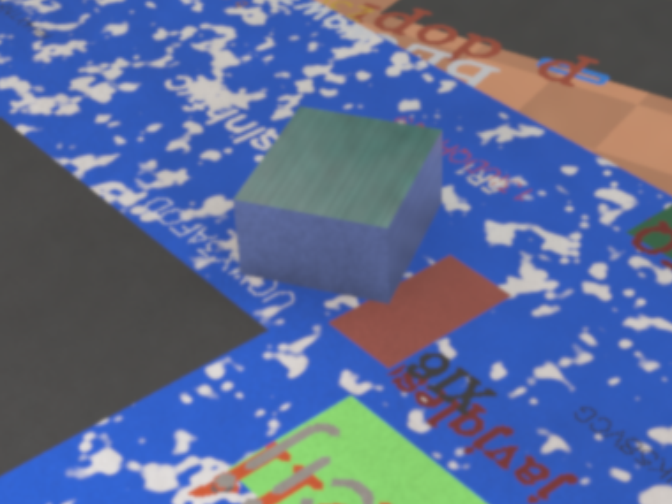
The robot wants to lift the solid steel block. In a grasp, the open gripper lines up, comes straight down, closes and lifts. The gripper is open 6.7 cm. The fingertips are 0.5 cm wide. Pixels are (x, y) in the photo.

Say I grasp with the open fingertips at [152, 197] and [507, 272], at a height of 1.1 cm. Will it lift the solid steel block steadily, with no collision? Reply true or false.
true
